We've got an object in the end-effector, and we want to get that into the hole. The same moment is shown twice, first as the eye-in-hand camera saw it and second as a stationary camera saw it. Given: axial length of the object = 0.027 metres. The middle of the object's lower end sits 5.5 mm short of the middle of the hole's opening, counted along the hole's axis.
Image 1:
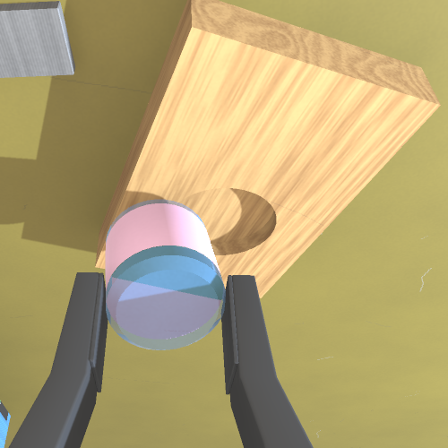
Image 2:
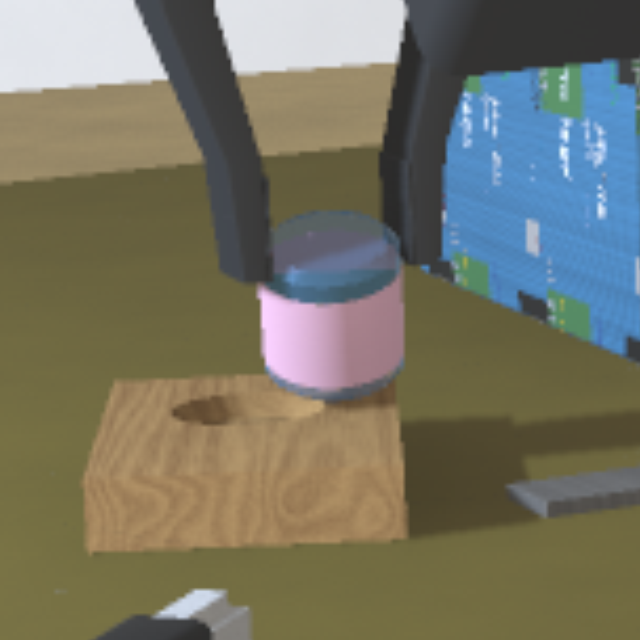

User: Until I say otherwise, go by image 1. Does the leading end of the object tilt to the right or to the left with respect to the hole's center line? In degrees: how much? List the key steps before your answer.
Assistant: Leading end at (156, 239)
20 mm back along its center line: (164, 289)
If it were straight, that would be at (153, 311)
The difference has a component of 12.0 px to the right
At about 4.52 px/mm, that's 12.0 / 4.52 = 2.7 mm
Its rear end leans asin(2.7 / 20) = 8° that way, so its leading end points to the left
=> Left, 8°

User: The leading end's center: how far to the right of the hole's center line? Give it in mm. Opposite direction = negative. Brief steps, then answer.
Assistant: Leading end at (156, 239), hole at (221, 224)
Gap along the axis ≈ 5.5 mm
Pushed straight in, it lands at (156, 222)
Its miss has a component of 64.6 px to the left
Scale that way ≈ 3.89 px/mm
Offset = 64.6 / 3.89 = 16.6 mm
=> -16.6

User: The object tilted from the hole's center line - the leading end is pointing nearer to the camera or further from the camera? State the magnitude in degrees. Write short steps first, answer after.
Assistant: If it were straight, the object would be seen about 54° from end-on
It's seen about 33° from end-on
Its rear end leans 54 - 33 = 21° nearer to the camera, so its leading end points further from the camera
=> Further, 21°

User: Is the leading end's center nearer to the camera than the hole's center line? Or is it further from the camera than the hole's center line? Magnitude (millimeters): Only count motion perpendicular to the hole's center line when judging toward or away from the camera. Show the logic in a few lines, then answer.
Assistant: Image 1: leading end at (156, 239), hole at (221, 224)
Image 2: leading end at (335, 368), hole at (247, 408)
Let g be the gap along the axis, d the offset away from image 1's camera, and s the offset to the right in image 1
s ≈ -16.6 mm
In image 1 it looks 2.8 mm out along the axis: 0.79 g + 0.61 d + 0.05 s = 2.8
In image 2 it looks 6.3 mm out along the axis: 0.98 g + 0.2 d - 0.07 s = 6.3
Solving: g = 5.5 mm, d = -1.1 mm
=> Nearer, 1.1 mm
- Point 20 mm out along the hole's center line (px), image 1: (226, 292)
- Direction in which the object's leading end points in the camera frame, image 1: [-0.11, -0.49, 0.87]
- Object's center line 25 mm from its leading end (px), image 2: (328, 250)
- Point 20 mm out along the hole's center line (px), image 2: (241, 299)
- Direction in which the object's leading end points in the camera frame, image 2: [0.12, 0.84, 0.54]
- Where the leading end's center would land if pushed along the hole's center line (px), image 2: (336, 398)
